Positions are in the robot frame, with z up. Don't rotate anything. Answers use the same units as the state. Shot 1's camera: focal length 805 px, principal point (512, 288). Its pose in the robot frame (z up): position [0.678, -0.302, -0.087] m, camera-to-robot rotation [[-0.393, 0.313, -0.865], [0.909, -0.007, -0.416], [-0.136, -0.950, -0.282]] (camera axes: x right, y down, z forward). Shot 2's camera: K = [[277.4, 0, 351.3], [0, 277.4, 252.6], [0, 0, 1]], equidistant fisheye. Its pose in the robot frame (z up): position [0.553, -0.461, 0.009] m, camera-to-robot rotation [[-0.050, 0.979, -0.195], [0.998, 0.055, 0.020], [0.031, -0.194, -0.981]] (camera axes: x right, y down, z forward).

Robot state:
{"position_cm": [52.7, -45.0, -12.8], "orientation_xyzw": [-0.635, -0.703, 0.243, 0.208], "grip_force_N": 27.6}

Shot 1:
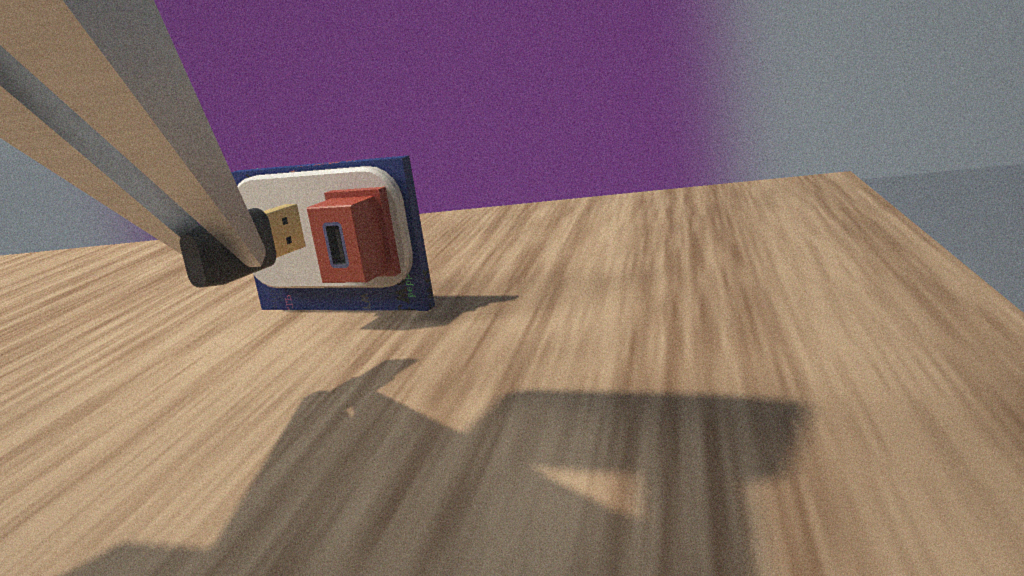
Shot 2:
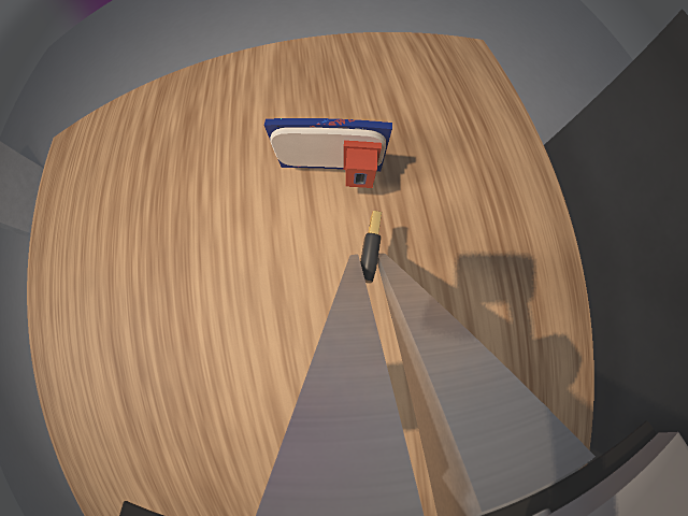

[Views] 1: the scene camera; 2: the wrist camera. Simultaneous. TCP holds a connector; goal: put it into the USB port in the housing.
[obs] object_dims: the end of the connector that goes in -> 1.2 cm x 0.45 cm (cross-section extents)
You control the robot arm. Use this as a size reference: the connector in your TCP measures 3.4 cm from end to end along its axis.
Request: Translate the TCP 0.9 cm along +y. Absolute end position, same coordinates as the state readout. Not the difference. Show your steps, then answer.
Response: Now at [52.7, -45.0, -12.8]
Move by [0.0, 0.9, 0.0]
x: 52.7 + 0.0 = 52.7
y: -45.0 + 0.9 = -44.1
z: -12.8 + 0.0 = -12.8
Final answer: [52.7, -44.1, -12.8]
